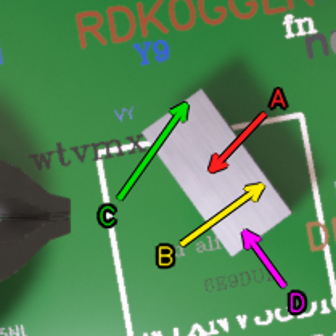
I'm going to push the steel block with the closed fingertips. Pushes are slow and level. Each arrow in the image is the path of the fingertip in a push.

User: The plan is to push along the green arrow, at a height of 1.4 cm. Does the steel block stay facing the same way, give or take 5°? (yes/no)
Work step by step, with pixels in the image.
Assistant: The push goes from (120, 197) to (185, 105).
In the image, it goes mostly up.
The center of mass is at (220, 173).
The push's line passes left of the center of mass.
Pushing up, left of the center of mass, turns it clockwise.
Answer: no
